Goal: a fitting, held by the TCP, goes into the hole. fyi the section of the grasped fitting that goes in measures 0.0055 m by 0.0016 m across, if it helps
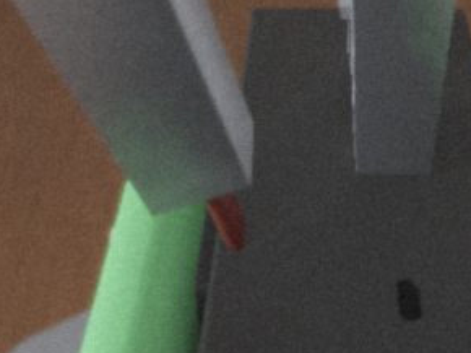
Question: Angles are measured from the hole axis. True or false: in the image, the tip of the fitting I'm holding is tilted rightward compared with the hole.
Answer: True
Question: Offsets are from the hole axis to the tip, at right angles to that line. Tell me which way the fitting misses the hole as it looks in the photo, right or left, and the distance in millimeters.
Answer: Left, 16.9 millimeters
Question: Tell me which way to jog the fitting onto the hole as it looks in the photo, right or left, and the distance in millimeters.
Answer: Right, 16.9 millimeters
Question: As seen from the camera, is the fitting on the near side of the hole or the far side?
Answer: near
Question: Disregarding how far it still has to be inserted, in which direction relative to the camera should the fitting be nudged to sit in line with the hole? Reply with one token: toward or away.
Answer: away
